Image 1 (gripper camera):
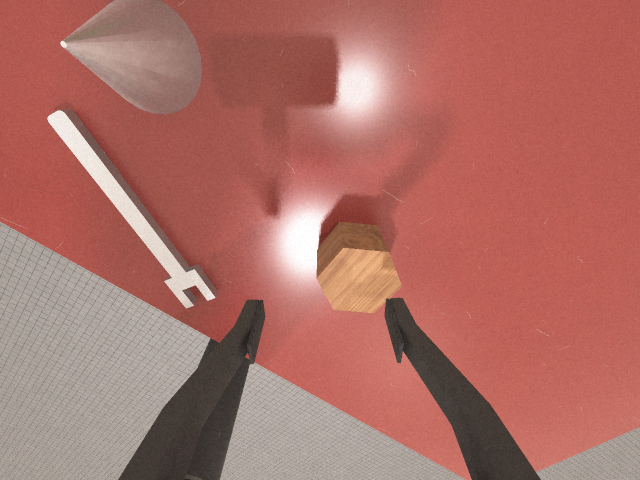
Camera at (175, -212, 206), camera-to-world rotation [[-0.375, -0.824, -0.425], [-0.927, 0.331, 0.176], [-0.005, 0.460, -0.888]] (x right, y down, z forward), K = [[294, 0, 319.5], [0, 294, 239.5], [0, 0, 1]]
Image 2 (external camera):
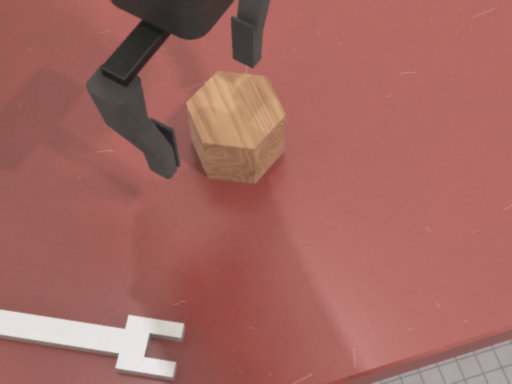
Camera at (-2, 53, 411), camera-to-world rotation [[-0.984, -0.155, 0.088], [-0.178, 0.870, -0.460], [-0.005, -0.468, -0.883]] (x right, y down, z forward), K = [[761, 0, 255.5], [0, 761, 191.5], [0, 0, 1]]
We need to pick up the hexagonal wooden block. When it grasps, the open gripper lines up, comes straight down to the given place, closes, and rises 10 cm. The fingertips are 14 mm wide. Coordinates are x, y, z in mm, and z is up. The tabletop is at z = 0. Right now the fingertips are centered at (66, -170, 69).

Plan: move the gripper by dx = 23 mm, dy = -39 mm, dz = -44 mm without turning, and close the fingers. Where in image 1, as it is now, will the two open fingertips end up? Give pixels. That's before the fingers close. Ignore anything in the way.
(311, 223) and (418, 222)

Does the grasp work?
No.
